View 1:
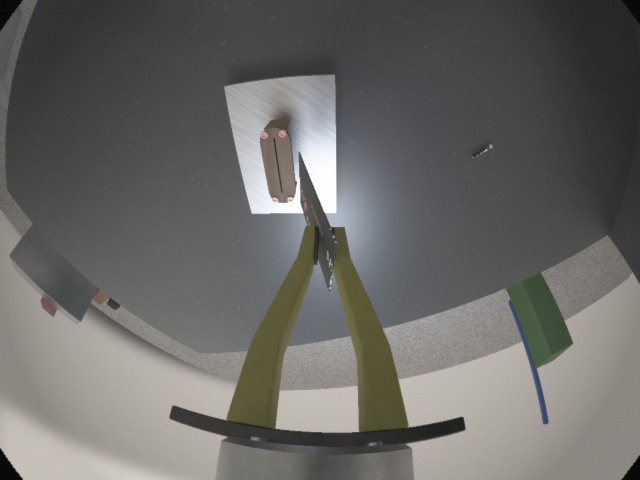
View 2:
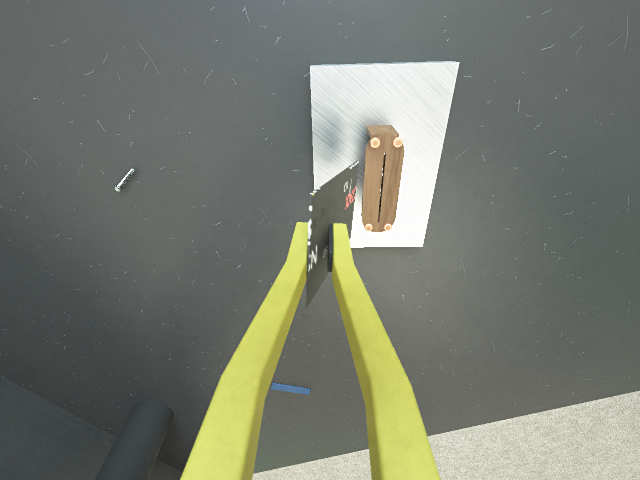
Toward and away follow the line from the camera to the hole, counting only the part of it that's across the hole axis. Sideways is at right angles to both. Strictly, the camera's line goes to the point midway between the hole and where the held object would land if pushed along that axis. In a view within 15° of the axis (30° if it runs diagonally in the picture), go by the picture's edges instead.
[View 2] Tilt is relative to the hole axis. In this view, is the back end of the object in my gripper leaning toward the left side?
Yes
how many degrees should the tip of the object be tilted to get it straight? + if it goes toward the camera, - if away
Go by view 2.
+14°
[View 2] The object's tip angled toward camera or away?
away
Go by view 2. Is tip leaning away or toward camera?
away
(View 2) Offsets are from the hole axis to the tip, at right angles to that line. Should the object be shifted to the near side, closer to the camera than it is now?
No
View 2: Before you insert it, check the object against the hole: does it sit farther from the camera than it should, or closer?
Closer
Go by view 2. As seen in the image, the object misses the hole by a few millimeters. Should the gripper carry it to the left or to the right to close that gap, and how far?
To the right, 20 mm
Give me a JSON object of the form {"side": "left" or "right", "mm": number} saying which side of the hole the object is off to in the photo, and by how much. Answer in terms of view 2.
{"side": "left", "mm": 20}
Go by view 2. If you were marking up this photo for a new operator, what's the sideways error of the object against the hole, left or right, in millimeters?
Left, 20 mm
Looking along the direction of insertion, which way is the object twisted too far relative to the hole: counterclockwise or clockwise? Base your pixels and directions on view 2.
clockwise
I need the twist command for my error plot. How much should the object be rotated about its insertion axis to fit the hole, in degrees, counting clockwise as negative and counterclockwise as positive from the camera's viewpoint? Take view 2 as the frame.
3°
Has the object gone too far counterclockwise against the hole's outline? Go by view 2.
No
